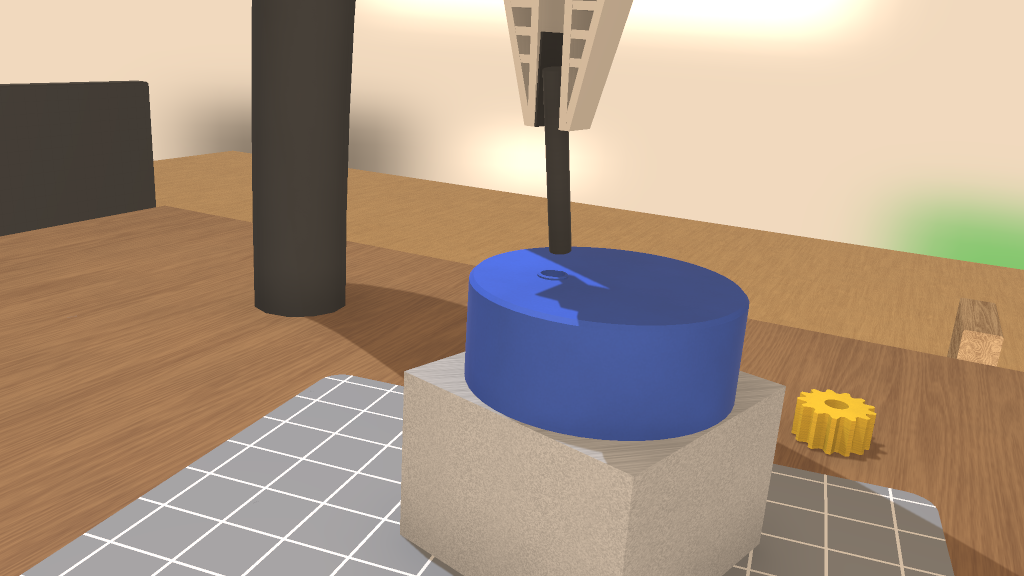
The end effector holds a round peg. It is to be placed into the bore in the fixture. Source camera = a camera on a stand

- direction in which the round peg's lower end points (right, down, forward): [0.05, 0.90, 0.44]
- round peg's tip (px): [560, 250]
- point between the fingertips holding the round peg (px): [557, 127]

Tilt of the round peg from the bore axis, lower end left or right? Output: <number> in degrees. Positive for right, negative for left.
6

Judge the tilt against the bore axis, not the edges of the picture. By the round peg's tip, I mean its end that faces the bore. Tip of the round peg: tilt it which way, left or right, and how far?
6° to the left
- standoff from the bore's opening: 8.9 mm

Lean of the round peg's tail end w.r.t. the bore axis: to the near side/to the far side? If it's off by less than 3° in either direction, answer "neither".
near side
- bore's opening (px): [553, 273]
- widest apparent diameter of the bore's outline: 25 px
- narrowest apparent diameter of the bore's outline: 7 px
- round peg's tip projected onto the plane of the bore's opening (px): [558, 272]
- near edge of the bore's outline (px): [552, 276]
